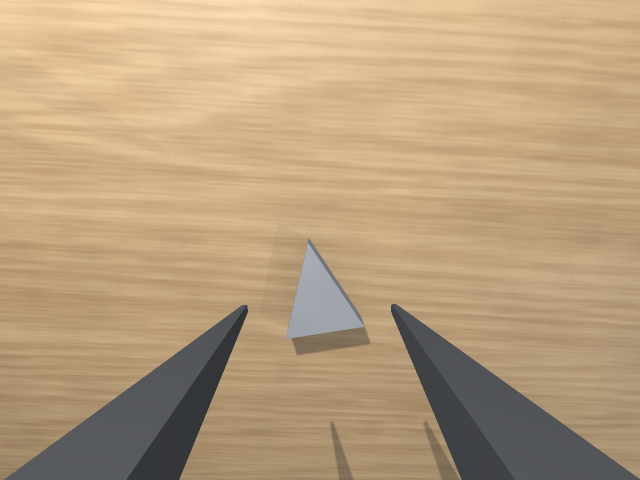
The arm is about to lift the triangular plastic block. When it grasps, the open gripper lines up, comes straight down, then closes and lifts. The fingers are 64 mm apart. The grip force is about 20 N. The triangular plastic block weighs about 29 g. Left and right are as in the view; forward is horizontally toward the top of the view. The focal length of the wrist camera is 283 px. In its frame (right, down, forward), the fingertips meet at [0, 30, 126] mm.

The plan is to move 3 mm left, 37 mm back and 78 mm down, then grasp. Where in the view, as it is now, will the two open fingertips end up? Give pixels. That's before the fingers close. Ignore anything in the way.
[272, 304] and [358, 304]

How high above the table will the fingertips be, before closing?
9 mm

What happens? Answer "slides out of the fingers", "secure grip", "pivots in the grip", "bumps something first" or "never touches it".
secure grip

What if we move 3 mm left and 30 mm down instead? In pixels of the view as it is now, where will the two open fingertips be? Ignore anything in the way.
[255, 282] and [372, 282]

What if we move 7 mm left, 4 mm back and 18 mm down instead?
[242, 299] and [367, 298]

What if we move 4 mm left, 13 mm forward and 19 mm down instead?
[246, 266] and [375, 266]

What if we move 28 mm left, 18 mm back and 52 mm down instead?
[224, 296] and [324, 295]

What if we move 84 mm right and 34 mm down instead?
[411, 279] and [524, 278]

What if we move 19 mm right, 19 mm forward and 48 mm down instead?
[297, 240] and [404, 240]

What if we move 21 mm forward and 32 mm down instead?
[259, 244] and [378, 243]
